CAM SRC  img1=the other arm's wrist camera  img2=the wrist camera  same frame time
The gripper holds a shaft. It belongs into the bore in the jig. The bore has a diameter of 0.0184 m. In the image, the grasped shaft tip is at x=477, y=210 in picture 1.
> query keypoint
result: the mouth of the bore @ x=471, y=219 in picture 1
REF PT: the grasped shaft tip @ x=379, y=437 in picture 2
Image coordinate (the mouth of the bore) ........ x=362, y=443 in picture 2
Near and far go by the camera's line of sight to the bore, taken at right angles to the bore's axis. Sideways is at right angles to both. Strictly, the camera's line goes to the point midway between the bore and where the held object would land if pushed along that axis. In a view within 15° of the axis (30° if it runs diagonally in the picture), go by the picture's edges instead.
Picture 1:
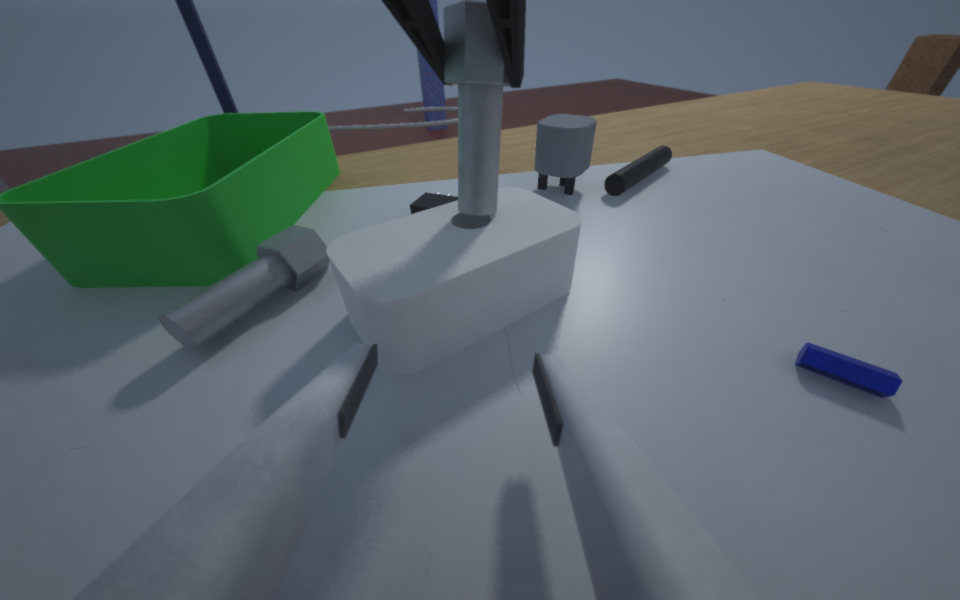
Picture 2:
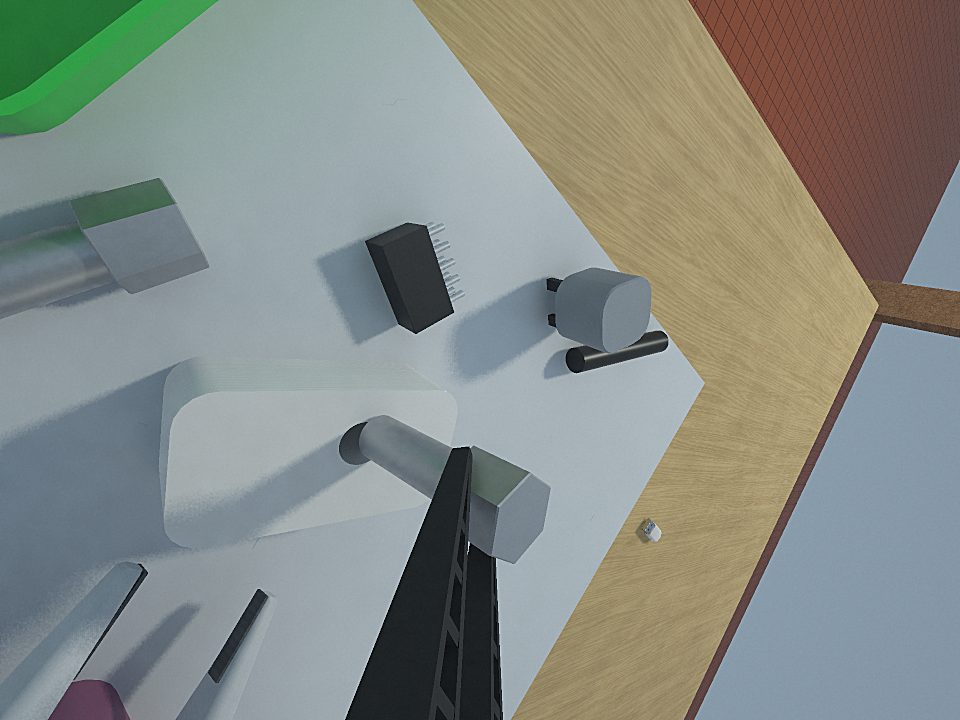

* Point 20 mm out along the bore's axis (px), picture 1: x=469, y=175
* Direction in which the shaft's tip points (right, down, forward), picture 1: [-0.04, 0.87, 0.49]
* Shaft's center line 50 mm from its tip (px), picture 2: x=466, y=487
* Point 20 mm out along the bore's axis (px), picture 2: x=383, y=468
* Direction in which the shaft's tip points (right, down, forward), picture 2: [-0.72, -0.21, 0.67]
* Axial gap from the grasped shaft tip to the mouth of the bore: 1.8 mm
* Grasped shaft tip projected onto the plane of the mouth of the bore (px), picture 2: x=377, y=435
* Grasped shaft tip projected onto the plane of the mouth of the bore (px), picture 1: x=477, y=213
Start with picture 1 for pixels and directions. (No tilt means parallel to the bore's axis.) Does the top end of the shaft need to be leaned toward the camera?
Yes
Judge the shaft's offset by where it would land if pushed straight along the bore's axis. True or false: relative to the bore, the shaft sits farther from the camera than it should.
True
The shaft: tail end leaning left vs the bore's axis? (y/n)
No
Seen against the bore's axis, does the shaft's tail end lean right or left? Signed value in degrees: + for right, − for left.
4
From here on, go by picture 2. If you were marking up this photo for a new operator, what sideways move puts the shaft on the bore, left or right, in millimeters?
Left, 6.4 mm
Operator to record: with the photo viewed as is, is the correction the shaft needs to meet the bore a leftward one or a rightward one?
Leftward
